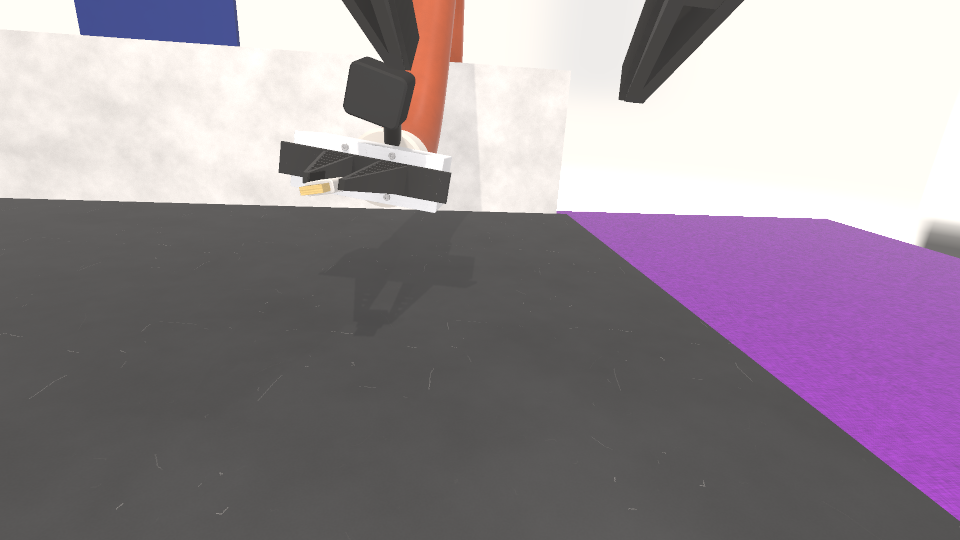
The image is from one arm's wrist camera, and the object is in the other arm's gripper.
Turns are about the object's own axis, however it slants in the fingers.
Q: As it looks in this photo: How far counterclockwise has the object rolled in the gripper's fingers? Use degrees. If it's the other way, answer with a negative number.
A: 17
